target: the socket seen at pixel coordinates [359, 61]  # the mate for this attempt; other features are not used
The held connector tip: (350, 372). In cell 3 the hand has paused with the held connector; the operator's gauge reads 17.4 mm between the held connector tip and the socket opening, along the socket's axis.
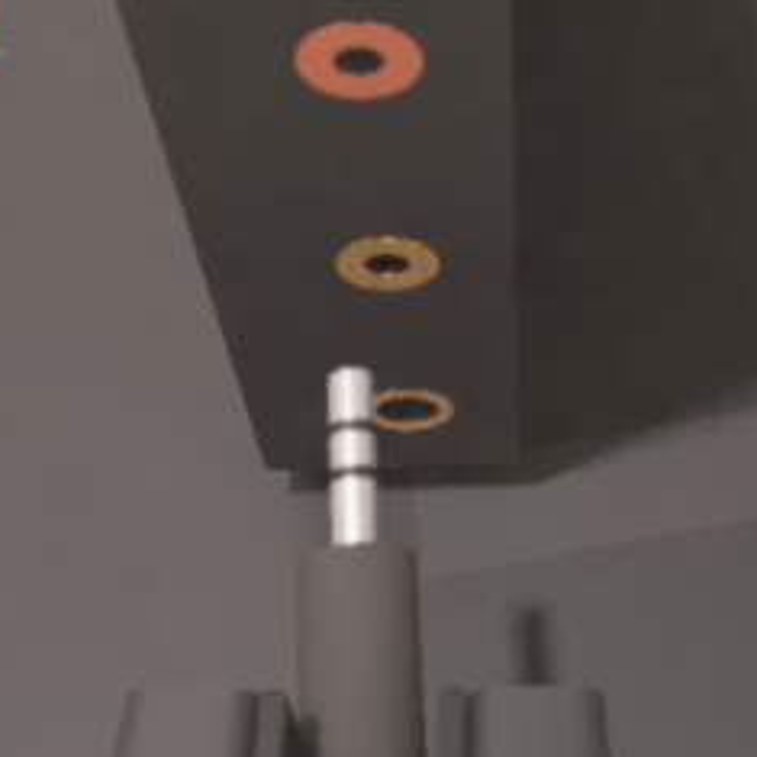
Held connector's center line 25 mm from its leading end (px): (361, 721)
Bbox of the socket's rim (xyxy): [332, 45, 386, 77]
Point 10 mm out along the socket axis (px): (354, 174)
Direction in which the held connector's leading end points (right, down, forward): [-0.09, -0.83, 0.55]
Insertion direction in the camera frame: [-0.03, -0.78, 0.62]
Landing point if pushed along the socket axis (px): (357, 179)
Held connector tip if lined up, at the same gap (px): (351, 265)

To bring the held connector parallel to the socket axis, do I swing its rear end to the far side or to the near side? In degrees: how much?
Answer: Near side, 5 degrees

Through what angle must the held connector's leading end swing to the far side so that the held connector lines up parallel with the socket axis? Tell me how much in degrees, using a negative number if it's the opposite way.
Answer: 5

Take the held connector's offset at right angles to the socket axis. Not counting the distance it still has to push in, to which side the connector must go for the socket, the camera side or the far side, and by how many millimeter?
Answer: To the camera side, 16.9 mm.

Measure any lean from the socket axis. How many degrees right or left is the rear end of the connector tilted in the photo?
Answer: 4° right.
